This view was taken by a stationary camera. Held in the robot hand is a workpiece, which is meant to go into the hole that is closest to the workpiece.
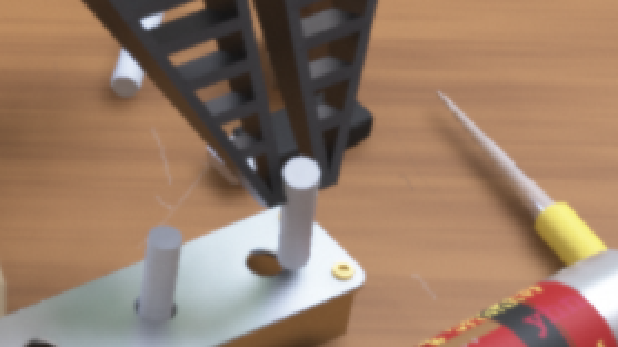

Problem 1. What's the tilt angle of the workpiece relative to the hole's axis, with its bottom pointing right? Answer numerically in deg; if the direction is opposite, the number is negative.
3
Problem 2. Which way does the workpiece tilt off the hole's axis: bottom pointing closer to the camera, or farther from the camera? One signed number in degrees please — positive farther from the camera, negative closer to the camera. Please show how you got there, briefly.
If it were straight, the workpiece would be seen about 46° from end-on
It's seen about 27° from end-on
Its top leans 46 - 27 = 19° closer to the camera, so its bottom points farther from the camera
Final answer: 19
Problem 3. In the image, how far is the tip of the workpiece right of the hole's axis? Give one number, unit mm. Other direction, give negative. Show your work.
Bottom at (293, 256), hole at (265, 262)
Gap along the axis ≈ 2.8 mm
Pushed straight in, it lands at (291, 265)
Its miss has a component of 26.9 px right
Scale that way ≈ 4.09 px/mm
Offset = 26.9 / 4.09 = 6.6 mm
Final answer: 6.6
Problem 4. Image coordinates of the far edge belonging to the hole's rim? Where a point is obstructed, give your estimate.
(267, 249)
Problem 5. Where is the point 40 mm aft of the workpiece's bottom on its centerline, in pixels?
(300, 180)
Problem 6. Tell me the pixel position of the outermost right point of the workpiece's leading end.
(308, 259)
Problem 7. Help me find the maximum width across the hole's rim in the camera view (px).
38 px
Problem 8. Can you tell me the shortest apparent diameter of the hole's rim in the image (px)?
26 px
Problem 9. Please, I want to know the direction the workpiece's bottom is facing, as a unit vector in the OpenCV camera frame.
[0.14, 0.46, 0.88]
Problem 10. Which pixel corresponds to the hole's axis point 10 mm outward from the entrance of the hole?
(270, 233)
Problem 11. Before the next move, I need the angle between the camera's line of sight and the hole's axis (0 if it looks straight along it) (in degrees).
46°
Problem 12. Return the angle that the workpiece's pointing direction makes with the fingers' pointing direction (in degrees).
46°
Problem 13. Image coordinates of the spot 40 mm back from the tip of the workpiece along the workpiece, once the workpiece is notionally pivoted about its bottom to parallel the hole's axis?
(316, 137)
